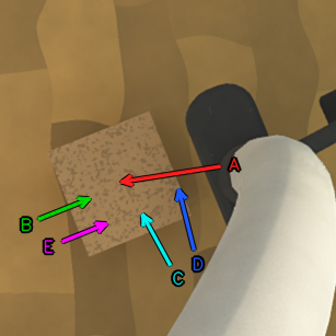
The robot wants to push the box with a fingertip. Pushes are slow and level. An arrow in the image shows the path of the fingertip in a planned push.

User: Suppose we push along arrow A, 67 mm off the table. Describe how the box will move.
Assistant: It slides along with almost no turn.
